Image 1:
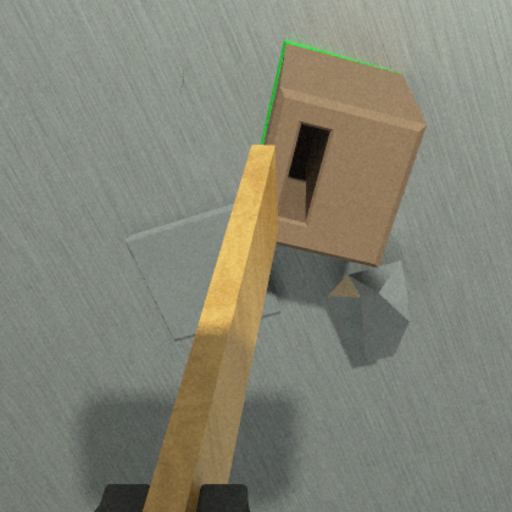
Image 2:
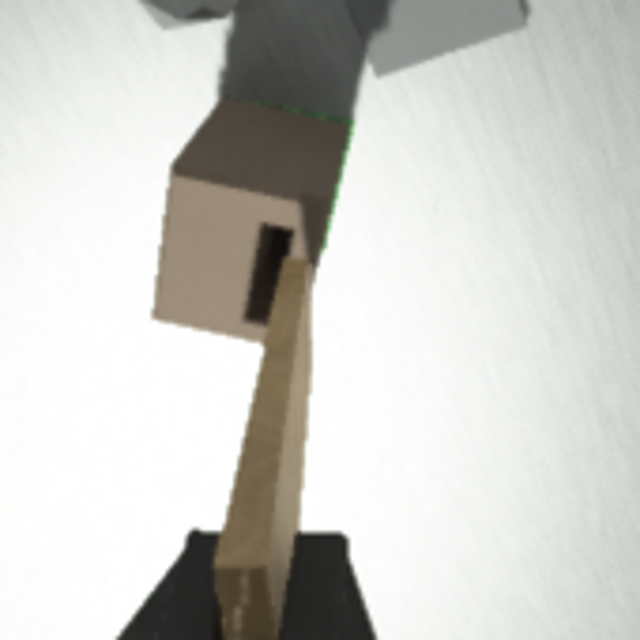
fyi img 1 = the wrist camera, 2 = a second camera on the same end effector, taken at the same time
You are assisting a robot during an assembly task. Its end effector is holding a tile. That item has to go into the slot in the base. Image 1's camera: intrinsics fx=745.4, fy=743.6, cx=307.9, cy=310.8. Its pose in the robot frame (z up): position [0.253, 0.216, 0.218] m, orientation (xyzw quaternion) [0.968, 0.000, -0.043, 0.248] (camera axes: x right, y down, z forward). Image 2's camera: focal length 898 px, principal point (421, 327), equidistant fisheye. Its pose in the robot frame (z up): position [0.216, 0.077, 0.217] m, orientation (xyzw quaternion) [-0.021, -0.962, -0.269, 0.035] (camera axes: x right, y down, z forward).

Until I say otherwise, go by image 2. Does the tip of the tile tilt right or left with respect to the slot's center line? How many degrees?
left, 1°
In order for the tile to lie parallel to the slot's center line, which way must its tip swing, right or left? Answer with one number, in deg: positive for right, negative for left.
1
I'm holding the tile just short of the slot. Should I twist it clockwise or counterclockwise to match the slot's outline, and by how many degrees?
Clockwise, 14 degrees.
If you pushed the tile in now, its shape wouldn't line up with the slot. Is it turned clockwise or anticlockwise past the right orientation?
It's turned anticlockwise past it.
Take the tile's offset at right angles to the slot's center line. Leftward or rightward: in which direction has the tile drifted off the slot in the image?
Rightward
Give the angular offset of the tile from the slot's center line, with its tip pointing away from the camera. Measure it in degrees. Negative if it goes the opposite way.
11
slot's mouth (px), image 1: (303, 176)
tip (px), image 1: (265, 189)
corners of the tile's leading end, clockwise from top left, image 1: (251, 144), (275, 144), (278, 230), (257, 229)
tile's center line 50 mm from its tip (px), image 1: (227, 346)
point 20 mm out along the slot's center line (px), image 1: (302, 209)
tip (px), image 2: (299, 309)
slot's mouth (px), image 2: (268, 276)
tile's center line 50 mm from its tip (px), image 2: (282, 424)
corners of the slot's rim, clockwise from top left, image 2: (261, 223), (294, 230), (274, 326), (243, 319)
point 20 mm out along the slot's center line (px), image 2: (251, 324)
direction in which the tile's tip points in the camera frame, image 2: [-0.08, -0.34, 0.94]
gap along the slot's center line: 11.9 mm
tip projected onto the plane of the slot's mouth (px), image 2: (306, 281)
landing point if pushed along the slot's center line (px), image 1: (268, 170)
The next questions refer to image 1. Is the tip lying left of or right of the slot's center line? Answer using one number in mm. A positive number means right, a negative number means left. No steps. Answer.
-8.0
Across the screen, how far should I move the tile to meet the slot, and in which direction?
8.0 mm to the right
